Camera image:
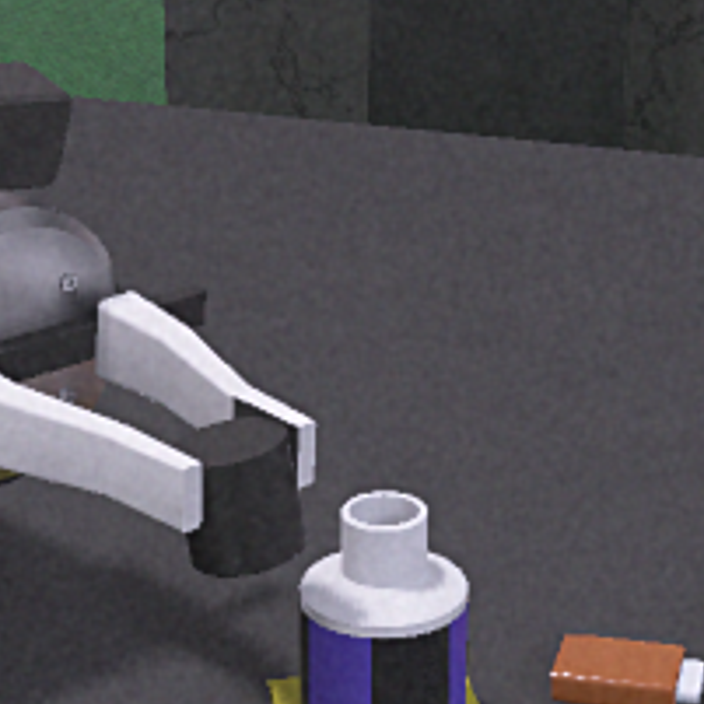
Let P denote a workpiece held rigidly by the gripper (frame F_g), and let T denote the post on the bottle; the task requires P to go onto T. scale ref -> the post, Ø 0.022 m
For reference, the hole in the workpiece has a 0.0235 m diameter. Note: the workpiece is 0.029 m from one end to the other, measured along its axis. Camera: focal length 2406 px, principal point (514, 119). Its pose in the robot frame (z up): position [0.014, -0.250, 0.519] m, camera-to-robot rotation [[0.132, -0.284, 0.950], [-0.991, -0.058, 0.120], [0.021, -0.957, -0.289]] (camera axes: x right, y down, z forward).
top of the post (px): (384, 510)
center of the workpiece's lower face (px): (250, 550)
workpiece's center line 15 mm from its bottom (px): (238, 493)
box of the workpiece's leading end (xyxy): [191, 524, 308, 578]
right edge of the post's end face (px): (425, 509)
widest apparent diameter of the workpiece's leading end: 118 px
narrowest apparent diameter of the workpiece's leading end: 48 px
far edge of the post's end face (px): (383, 492)
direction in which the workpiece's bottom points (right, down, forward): [0.15, 0.95, 0.26]
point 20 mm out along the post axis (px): (384, 438)
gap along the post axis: 4.1 mm
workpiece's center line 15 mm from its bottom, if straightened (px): (249, 494)
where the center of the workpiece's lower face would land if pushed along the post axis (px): (250, 566)
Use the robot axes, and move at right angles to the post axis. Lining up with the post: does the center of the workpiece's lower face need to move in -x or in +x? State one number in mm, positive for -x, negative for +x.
-35.5
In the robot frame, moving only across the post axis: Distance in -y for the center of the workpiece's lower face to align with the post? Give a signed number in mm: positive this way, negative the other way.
26.4
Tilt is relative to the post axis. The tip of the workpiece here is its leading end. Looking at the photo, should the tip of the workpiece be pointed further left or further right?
It should be pointed further left.
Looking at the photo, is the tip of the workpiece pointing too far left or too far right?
It's pointing too far right.
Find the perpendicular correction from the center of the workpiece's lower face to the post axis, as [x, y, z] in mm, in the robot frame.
[35.5, -26.4, 0.0]
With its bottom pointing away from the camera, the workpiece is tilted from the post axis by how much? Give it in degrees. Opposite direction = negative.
-2
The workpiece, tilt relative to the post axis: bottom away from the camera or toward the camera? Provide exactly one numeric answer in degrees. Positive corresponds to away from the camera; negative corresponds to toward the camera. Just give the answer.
-2
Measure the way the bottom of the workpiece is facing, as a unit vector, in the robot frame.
[0.00, -0.18, -0.98]
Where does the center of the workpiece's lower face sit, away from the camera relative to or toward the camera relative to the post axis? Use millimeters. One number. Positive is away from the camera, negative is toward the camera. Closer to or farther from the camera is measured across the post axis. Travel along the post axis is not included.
-29.2
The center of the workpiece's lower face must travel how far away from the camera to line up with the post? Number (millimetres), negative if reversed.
29.2
